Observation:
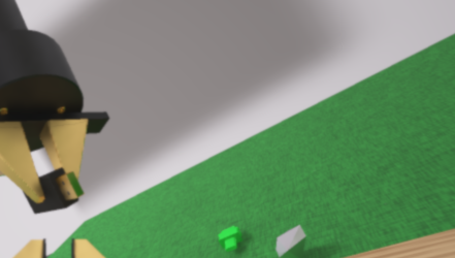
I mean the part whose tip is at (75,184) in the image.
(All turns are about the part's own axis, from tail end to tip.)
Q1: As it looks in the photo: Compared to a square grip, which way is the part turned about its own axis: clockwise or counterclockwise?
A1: Counterclockwise
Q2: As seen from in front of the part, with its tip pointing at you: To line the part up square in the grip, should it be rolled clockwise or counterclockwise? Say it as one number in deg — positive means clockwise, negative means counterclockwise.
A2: 19.6
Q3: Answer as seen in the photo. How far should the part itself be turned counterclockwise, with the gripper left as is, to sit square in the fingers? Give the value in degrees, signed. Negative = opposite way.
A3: -19.6
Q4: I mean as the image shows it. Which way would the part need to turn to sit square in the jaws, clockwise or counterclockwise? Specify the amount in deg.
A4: Clockwise, 19.6°
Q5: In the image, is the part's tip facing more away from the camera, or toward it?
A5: Toward
